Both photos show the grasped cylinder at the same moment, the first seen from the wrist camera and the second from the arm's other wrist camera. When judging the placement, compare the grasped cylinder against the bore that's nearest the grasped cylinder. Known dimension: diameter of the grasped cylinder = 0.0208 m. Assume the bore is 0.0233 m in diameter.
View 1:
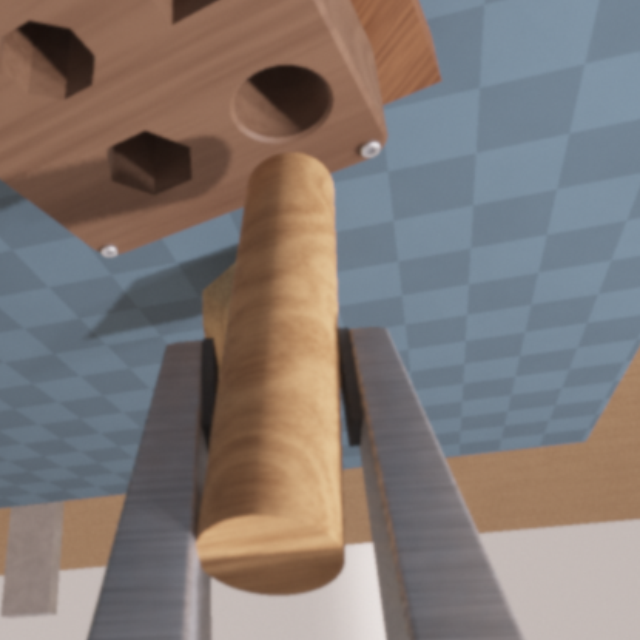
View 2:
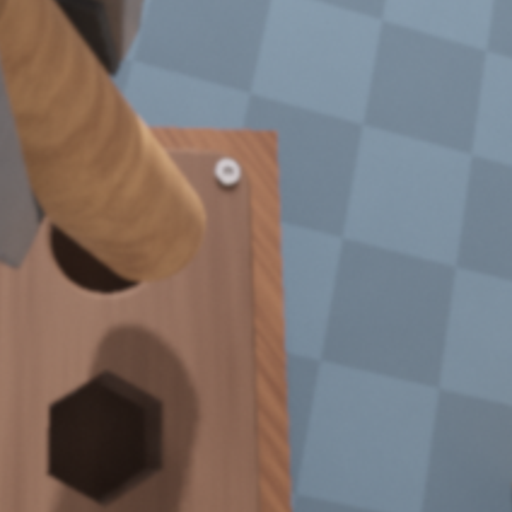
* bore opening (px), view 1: (281, 106)
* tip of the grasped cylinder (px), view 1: (289, 192)
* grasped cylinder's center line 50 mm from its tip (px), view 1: (282, 330)
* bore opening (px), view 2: (108, 236)
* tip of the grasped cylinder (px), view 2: (150, 226)
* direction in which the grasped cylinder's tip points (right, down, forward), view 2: [0.12, 0.36, 0.92]
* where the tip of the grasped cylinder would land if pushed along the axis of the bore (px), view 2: (137, 248)
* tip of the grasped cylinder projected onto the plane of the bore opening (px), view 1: (283, 125)
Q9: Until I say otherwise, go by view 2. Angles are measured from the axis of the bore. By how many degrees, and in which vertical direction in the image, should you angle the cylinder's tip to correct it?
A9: 2.7° up
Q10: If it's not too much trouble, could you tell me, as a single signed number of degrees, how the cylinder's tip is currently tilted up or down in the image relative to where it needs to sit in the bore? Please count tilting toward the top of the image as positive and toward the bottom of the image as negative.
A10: -2.7°
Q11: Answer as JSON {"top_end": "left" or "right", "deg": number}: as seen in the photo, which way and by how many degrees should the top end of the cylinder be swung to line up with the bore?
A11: {"top_end": "right", "deg": 21.7}
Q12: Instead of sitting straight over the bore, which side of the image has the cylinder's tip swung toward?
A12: Right
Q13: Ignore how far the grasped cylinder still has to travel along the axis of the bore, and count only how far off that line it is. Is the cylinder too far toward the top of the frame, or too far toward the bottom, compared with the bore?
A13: Too far toward the bottom
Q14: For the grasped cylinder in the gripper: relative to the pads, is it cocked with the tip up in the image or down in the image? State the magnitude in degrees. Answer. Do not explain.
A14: up, 5.2°
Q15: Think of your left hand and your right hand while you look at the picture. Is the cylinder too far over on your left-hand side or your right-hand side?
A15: It's too far over on the right-hand side.
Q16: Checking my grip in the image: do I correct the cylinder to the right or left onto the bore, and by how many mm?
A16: Left, 6 mm
